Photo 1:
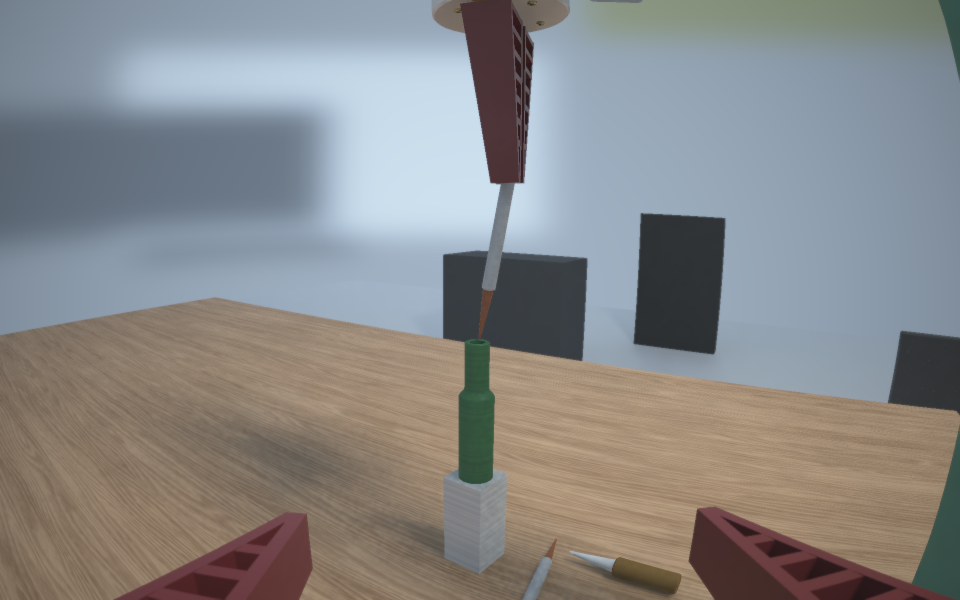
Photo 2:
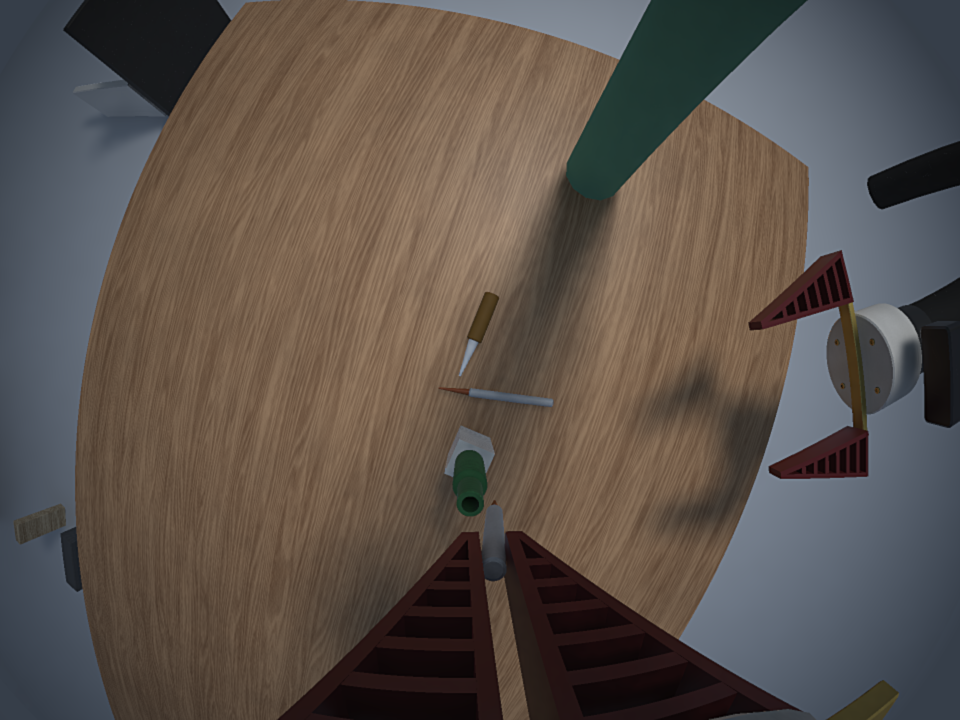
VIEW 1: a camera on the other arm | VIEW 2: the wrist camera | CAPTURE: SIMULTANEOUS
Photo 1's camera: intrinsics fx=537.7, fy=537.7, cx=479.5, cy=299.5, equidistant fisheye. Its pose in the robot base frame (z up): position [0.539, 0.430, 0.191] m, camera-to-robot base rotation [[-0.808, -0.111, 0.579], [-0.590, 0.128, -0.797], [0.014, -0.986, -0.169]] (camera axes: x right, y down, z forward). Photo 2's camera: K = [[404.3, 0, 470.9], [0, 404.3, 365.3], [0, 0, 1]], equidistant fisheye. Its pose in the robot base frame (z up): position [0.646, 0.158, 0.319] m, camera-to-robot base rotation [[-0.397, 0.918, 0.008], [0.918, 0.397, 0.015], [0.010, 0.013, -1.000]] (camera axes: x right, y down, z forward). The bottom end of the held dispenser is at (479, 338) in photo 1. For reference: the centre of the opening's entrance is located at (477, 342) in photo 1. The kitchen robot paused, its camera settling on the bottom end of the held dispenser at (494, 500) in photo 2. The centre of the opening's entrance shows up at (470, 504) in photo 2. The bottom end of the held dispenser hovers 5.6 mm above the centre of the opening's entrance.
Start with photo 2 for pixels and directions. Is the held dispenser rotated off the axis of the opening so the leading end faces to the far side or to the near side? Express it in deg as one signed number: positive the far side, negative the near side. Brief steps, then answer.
Leading end at (494, 500)
50 mm back along its center line: (494, 524)
If it were straight, that would be at (502, 542)
The difference has a component of 17.9 px to the near side
At about 2.24 px/mm, that's 17.9 / 2.24 = 8.0 mm
Its back end leans asin(8.0 / 50) = 9° that way, so its leading end points to the far side
=> 9

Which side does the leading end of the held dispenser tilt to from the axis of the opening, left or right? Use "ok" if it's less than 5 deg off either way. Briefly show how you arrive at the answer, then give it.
Leading end at (494, 500)
50 mm back along its center line: (494, 524)
If it were straight, that would be at (502, 542)
The difference has a component of 6.8 px left
At about 2.55 px/mm, that's 6.8 / 2.55 = 2.7 mm
Its back end leans asin(2.7 / 50) = 3° that way, so its leading end points right
=> ok

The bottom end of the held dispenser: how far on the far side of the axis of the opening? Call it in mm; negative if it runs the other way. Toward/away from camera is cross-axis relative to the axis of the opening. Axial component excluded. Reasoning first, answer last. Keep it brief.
Photo 2: leading end at (494, 500), opening at (470, 504)
Photo 1: leading end at (479, 338), opening at (477, 342)
Let g be the gap along the axis, d the offset away from photo 2's camera, and s the offset to the right in photo 2
s ≈ 12.7 mm
In photo 2 it looks -1.5 mm out along the axis: 0.35 g + 0.93 d - 0.08 s = -1.5
In photo 1 it looks 2.3 mm out along the axis: 0.97 g + 0.03 d - 0.24 s = 2.3
Solving: g = 5.6 mm, d = -2.6 mm
=> -2.6
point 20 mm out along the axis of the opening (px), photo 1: (477, 307)
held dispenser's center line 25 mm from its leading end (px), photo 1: (487, 293)
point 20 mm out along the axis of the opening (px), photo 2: (470, 518)
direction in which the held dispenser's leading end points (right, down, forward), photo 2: [0.06, 0.14, 0.99]
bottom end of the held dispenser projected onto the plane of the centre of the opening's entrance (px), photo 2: (493, 497)
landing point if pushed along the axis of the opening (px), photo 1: (479, 347)
